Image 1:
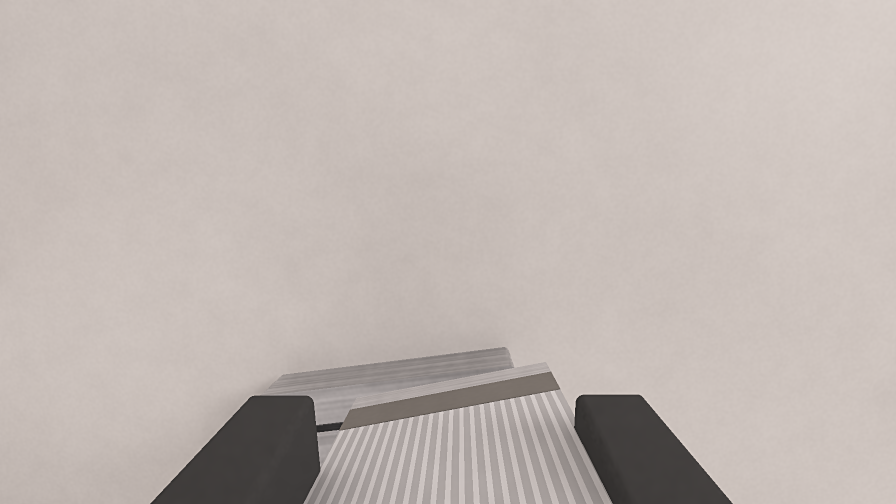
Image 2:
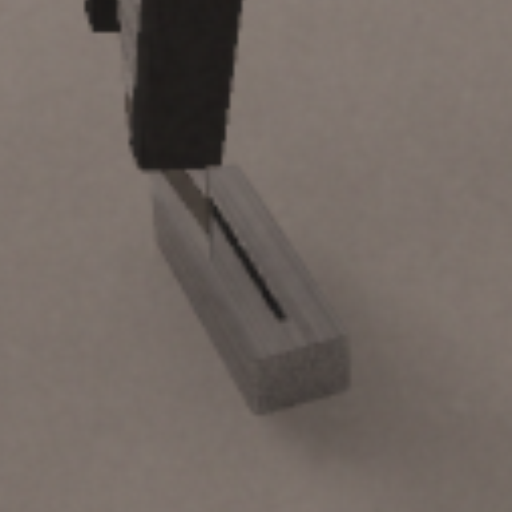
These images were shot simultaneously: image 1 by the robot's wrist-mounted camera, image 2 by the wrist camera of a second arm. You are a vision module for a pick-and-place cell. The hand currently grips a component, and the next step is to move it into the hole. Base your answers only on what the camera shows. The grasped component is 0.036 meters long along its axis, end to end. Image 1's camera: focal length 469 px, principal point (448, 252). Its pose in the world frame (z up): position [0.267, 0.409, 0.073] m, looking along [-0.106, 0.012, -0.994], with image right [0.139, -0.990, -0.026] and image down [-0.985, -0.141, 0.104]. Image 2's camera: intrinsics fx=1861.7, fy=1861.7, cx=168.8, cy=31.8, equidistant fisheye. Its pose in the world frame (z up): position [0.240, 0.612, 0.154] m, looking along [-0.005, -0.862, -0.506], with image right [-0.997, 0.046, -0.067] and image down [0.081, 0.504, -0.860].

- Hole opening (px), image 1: (389, 421)
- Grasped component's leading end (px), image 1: (450, 382)
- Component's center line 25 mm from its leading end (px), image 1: (445, 481)
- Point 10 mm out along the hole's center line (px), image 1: (378, 455)
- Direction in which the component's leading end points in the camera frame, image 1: [0.03, -0.10, 0.99]
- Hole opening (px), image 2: (243, 255)
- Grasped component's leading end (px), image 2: (170, 202)
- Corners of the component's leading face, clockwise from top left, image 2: (131, 152), (135, 151), (212, 256), (208, 258)
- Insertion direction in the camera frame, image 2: [0.07, 0.86, 0.51]
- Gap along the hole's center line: 4 mm
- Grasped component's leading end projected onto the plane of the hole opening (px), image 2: (171, 223)
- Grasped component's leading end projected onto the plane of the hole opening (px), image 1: (451, 373)
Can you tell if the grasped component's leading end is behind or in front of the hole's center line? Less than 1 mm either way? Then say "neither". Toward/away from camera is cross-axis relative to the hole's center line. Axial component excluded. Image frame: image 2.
Behind
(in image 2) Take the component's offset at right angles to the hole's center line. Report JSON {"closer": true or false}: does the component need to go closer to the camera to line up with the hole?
{"closer": true}
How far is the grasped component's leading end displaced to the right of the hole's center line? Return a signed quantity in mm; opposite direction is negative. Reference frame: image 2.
-9
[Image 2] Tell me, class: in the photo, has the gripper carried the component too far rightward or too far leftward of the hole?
It has carried it too far leftward.
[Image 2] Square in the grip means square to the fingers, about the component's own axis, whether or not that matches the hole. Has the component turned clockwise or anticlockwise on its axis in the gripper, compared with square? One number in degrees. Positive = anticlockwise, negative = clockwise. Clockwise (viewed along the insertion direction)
11
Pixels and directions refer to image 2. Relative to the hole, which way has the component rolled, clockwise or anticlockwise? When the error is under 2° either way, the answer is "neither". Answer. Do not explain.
Anticlockwise
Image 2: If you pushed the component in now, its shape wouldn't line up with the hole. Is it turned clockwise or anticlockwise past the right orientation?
It's turned anticlockwise past it.
